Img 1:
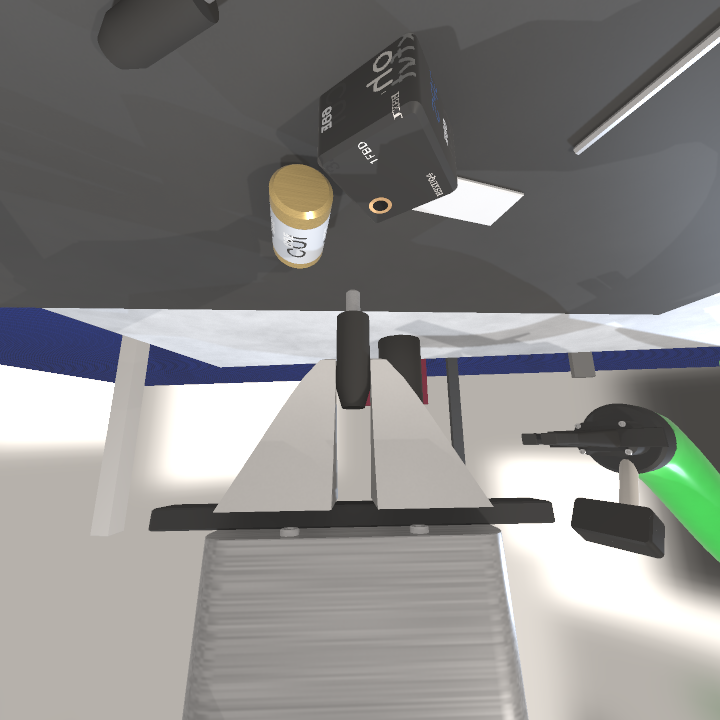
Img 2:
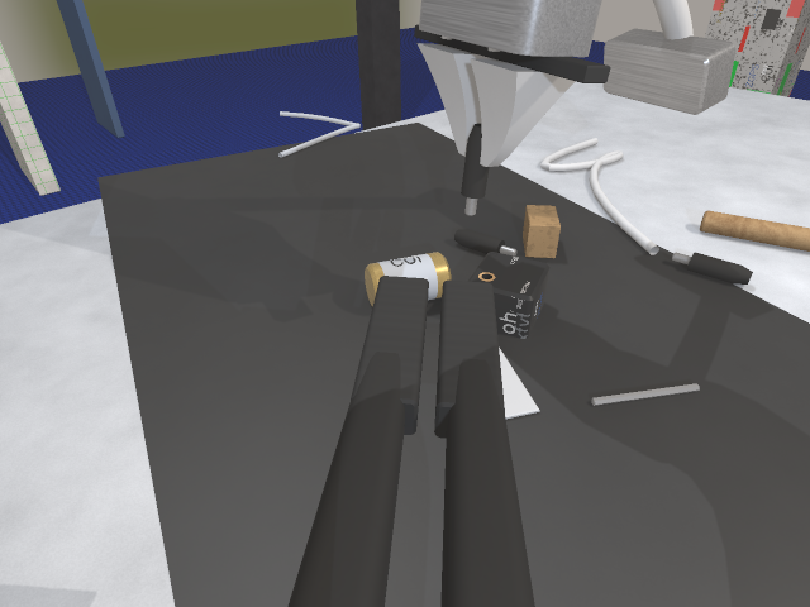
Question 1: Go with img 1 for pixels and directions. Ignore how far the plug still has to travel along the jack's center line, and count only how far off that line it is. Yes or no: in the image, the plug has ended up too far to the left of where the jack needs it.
Yes

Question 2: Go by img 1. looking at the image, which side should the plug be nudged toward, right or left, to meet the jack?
right

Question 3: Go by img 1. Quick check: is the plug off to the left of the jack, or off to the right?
It's off to the left.

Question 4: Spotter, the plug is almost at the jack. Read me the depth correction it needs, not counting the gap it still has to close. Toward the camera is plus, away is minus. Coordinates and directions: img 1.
+5.2 mm

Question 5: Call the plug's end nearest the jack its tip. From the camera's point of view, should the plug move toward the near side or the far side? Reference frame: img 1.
Toward the near side.

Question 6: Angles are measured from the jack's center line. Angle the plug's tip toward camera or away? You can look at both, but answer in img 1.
toward

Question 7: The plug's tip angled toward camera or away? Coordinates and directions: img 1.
away
